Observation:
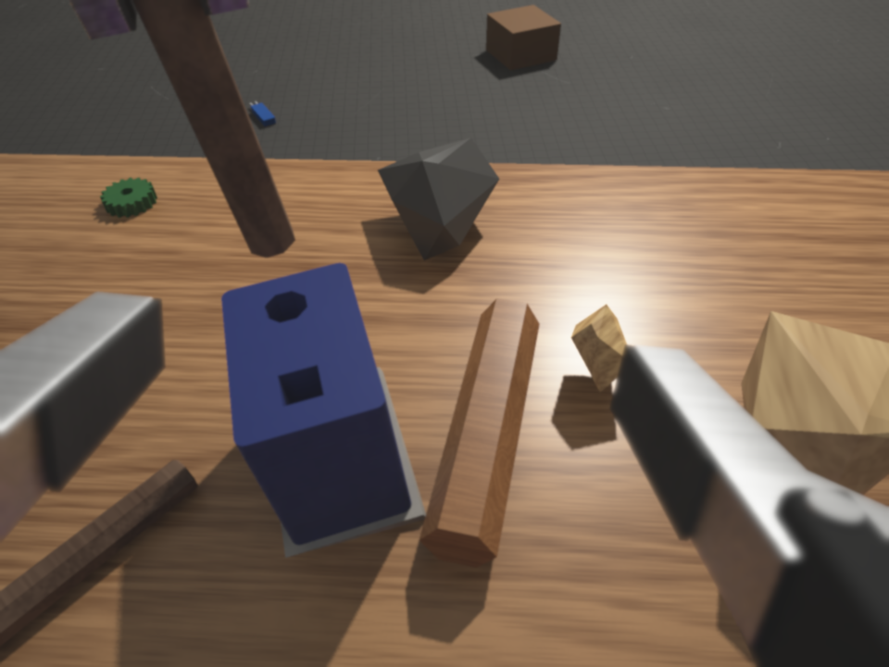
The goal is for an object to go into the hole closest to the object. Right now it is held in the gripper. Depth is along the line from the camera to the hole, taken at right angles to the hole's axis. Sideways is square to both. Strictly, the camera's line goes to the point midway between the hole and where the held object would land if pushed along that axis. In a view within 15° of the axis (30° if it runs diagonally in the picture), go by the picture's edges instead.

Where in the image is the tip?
(273, 243)

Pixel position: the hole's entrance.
(285, 306)

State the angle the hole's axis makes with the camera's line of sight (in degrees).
48°

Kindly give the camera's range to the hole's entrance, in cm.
22.2 cm

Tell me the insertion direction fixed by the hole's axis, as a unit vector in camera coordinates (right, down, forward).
[0.08, 0.67, 0.74]

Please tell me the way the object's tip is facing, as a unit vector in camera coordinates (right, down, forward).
[0.12, 0.65, 0.75]

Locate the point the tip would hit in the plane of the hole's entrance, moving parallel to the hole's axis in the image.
(300, 319)

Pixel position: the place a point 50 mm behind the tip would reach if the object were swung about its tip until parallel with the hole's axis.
(213, 74)

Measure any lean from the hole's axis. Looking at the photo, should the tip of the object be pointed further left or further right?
It should be pointed further left.

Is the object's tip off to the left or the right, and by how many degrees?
The right, 3°

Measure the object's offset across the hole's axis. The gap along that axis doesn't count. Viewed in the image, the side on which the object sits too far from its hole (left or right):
Right

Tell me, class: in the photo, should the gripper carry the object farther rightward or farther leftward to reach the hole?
It should carry it farther leftward.

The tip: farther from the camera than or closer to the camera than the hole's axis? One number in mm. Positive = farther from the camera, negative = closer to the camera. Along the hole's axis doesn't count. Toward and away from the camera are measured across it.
-8

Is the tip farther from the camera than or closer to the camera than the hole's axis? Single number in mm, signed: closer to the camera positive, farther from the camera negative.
8
